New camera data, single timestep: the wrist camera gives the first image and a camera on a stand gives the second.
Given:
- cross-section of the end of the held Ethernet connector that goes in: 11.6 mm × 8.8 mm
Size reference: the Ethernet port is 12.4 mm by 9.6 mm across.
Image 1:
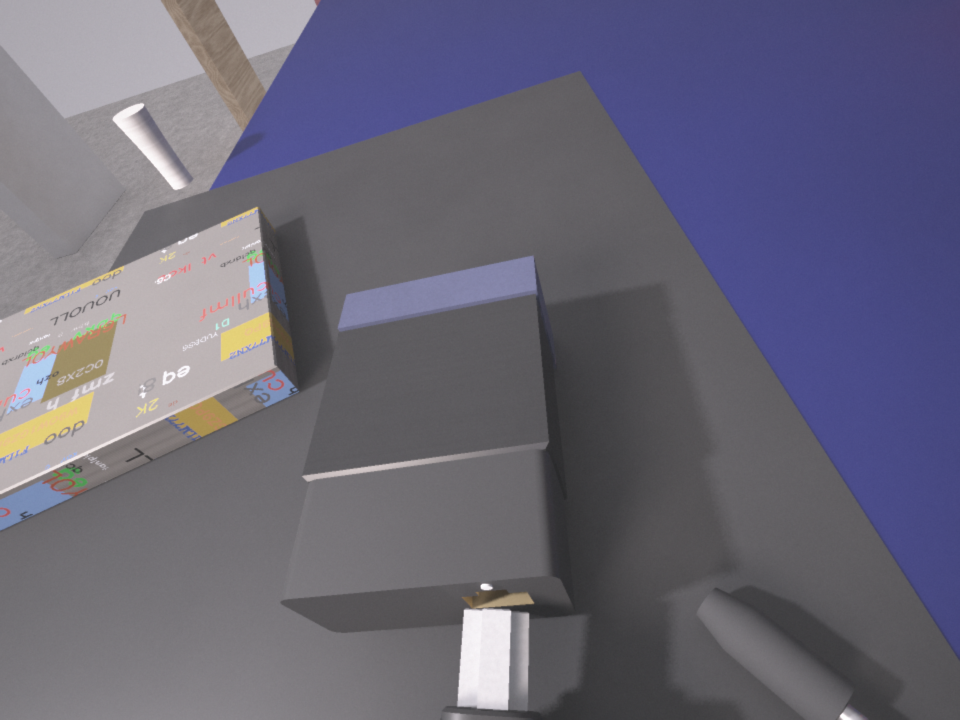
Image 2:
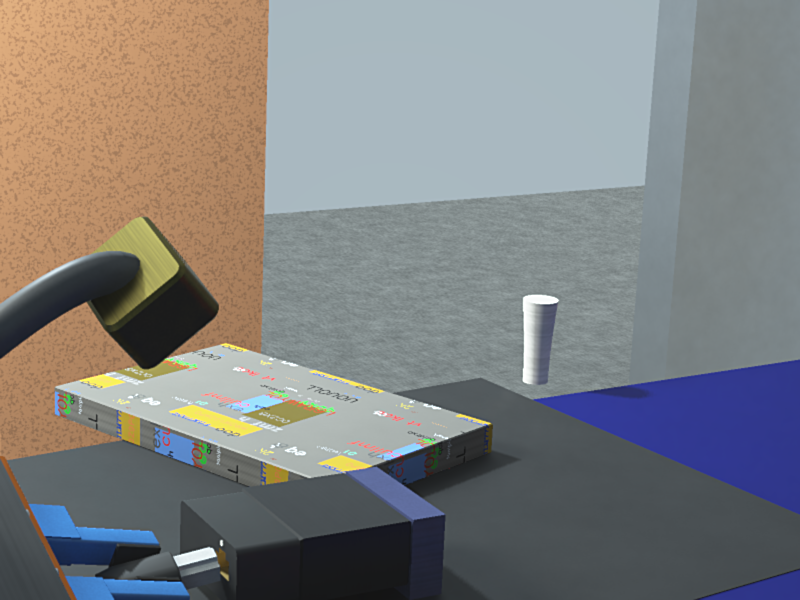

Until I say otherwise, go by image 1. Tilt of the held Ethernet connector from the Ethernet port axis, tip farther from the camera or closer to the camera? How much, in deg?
9° closer
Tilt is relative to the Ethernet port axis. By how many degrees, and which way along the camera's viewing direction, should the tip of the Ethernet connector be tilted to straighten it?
9° away from the camera
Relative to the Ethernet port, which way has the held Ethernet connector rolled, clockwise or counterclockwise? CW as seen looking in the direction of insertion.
Clockwise
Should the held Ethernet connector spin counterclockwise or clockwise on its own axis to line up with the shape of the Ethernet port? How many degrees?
15° counterclockwise
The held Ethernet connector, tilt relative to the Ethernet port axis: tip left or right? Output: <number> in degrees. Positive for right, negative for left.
3
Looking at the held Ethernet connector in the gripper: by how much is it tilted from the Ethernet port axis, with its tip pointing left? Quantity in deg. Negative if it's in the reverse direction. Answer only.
-3
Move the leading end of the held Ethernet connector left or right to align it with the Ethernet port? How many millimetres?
0 mm
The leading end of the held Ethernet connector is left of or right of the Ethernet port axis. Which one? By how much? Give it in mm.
0 mm
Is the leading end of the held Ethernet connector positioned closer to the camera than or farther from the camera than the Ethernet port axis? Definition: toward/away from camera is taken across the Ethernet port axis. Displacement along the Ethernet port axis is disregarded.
Closer
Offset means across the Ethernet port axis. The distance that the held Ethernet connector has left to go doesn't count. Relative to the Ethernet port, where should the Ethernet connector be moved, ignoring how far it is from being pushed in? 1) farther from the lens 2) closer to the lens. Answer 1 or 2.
1
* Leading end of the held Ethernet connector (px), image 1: [496, 612]
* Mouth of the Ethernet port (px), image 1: [498, 600]
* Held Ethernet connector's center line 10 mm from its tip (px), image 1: [493, 675]
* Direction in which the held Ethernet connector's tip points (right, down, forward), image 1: [0.05, -0.85, 0.52]
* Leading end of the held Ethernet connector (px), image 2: [215, 563]
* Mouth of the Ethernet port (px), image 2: [221, 565]
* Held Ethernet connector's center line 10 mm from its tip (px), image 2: [189, 570]
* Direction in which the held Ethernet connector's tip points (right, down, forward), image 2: [0.92, -0.20, 0.34]
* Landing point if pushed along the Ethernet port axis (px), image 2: [221, 562]
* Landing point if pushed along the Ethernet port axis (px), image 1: [496, 598]
